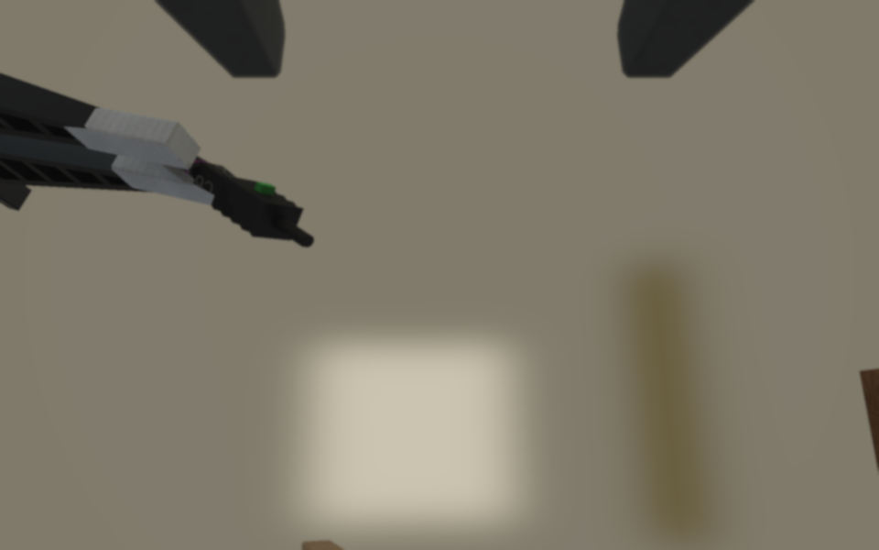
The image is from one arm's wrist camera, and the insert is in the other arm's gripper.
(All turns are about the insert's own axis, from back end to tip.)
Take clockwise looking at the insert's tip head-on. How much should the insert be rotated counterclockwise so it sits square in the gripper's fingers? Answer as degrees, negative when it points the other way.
-30
